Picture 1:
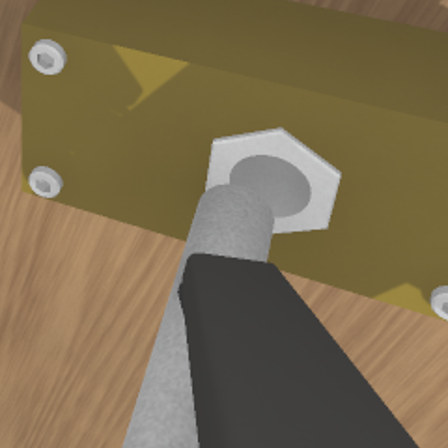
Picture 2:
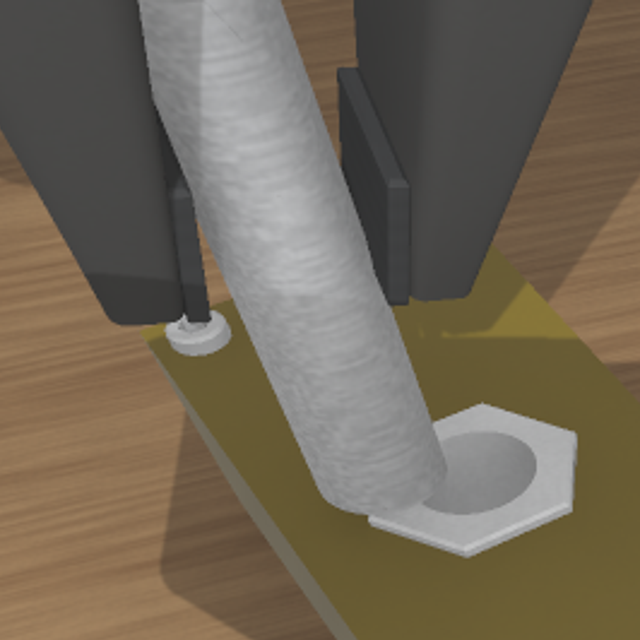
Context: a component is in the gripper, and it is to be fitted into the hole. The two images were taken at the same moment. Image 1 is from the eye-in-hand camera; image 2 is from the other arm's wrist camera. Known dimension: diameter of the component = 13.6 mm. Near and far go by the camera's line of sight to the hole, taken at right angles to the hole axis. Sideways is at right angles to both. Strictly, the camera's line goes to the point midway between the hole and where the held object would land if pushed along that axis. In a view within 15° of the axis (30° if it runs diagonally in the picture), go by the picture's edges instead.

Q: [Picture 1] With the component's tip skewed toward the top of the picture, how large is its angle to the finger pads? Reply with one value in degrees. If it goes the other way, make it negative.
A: 10
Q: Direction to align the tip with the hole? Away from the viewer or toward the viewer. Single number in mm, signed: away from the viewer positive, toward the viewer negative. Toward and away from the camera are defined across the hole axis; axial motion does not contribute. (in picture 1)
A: -8.4
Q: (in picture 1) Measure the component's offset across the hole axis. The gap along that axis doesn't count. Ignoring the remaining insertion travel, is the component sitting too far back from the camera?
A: Yes.
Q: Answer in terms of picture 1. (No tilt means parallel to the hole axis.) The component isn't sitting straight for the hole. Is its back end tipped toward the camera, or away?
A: Toward
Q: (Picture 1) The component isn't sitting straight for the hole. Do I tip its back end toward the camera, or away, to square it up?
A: Away
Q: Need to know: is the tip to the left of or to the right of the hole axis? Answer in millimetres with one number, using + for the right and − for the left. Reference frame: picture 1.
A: -4.5
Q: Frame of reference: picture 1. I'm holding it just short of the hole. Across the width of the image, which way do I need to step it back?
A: To the right.
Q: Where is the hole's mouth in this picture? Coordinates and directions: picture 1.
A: [269, 186]
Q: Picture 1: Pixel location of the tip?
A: [235, 214]
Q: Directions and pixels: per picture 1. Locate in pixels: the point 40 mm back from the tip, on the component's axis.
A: [188, 402]
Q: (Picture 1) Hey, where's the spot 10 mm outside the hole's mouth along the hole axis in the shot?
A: [260, 227]
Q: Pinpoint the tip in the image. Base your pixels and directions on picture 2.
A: [382, 474]
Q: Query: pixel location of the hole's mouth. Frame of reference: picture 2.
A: [473, 472]
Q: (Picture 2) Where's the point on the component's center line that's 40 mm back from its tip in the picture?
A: [240, 120]
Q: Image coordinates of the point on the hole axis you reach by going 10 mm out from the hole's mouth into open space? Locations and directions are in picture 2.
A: [442, 399]
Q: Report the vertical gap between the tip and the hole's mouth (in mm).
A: 0.5 mm
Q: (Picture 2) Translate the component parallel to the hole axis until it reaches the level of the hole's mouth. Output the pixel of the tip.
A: [384, 477]
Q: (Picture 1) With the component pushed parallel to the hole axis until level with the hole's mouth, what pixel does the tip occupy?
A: [236, 212]
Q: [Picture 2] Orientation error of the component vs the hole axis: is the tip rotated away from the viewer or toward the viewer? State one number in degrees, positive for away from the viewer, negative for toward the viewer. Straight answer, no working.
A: 0
